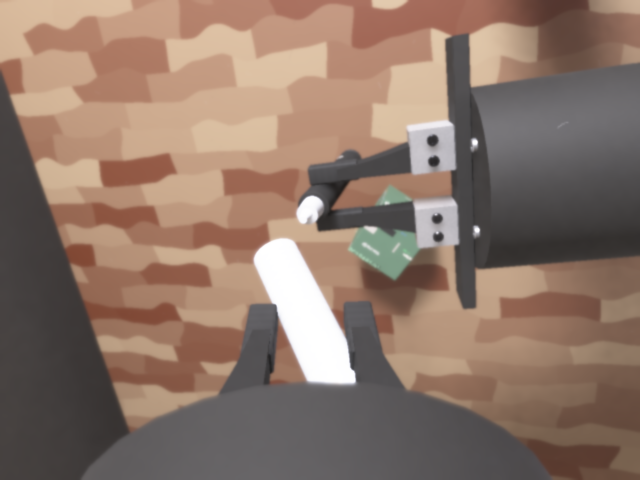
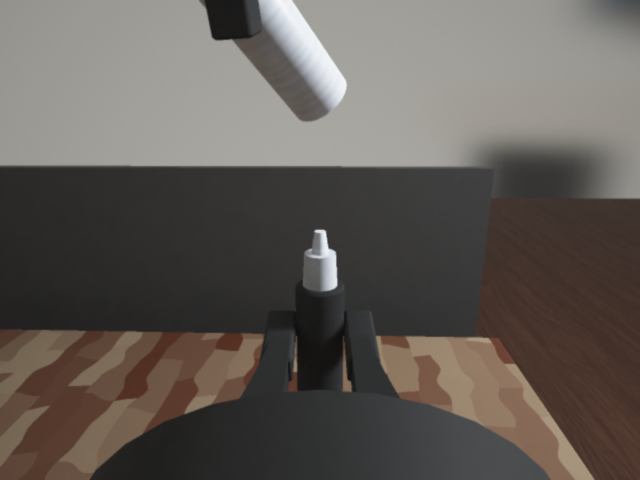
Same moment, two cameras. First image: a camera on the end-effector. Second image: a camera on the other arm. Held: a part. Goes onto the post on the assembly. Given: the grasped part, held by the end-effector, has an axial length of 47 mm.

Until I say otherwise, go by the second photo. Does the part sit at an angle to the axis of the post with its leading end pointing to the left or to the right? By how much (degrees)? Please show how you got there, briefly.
Leading end at (321, 99)
20 mm back along its center line: (268, 29)
If it were straight, that would be at (321, 3)
The difference has a component of 50.6 px to the left
At about 4.74 px/mm, that's 50.6 / 4.74 = 10.7 mm
Its rear end leans asin(10.7 / 20) = 32° that way, so its leading end points to the right
Answer: 32 deg right
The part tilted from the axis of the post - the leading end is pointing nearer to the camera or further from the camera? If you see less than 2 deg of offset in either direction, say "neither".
further
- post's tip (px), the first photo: (303, 219)
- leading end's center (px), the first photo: (275, 254)
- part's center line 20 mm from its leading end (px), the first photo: (301, 306)
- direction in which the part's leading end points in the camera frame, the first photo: [-0.42, -0.72, 0.55]
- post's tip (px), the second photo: (319, 231)
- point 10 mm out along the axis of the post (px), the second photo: (319, 192)
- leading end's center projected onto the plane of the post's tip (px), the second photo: (320, 231)
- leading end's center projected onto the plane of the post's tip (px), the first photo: (303, 219)
